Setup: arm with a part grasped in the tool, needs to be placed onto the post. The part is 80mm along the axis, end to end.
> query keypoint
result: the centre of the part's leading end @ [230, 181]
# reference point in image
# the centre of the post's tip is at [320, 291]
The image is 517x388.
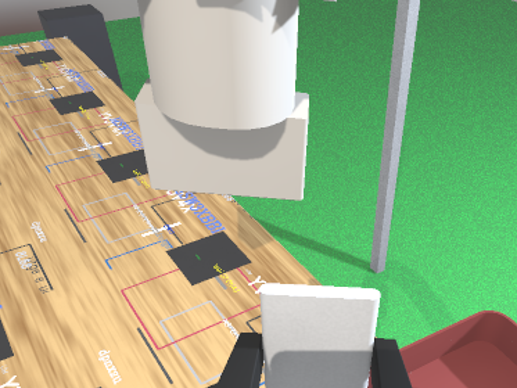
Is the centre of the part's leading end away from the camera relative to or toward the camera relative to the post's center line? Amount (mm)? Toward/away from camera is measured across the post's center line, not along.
Away, 27.2 mm
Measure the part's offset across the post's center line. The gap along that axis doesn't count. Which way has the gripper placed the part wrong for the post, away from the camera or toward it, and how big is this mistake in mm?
Away from the camera, 27.2 mm.
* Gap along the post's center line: 12.1 mm
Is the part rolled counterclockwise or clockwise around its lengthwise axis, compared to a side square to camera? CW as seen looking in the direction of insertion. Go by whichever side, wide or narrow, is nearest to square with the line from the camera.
Clockwise
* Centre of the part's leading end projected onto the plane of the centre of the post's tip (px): [235, 227]
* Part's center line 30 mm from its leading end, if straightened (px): [218, 32]
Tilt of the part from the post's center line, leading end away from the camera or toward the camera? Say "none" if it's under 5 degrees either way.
Away
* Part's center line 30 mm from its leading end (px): [222, 38]
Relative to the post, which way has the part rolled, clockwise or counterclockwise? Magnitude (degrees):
Counterclockwise, 3 degrees
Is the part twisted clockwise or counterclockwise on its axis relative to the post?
Counterclockwise
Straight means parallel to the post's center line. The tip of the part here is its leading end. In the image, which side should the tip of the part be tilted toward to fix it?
Right
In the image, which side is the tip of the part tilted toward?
Left
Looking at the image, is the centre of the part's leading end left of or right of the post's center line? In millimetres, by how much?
Left, 18.9 mm
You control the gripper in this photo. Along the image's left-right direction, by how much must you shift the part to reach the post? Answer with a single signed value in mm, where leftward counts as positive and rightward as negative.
-18.9 mm
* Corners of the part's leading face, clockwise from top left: [161, 161], [304, 173], [303, 201], [150, 189]
